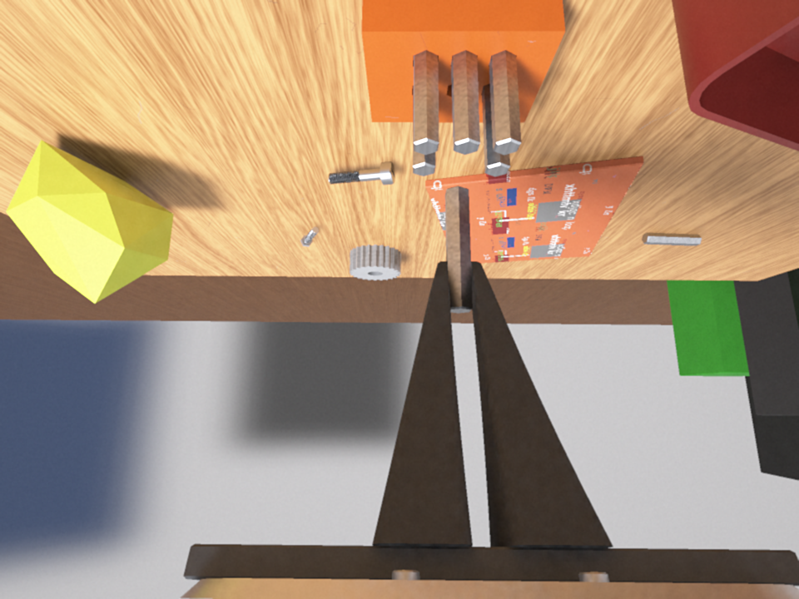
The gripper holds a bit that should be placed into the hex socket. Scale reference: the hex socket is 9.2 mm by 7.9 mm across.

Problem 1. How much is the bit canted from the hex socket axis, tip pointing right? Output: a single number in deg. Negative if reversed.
0
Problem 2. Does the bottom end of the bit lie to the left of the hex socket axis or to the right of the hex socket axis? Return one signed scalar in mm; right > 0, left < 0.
-1.5
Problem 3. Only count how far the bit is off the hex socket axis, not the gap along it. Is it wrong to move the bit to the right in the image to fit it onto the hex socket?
No
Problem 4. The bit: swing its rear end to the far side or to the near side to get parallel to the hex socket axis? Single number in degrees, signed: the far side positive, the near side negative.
0
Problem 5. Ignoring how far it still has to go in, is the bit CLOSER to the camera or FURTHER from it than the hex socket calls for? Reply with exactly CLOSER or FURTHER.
FURTHER
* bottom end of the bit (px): (456, 190)
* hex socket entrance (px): (458, 90)
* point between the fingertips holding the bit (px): (457, 267)
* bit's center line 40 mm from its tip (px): (459, 307)
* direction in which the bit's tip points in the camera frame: [0.01, -0.98, 0.22]
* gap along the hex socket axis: 36.4 mm
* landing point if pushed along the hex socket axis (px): (454, 96)
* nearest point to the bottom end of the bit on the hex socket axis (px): (461, 186)
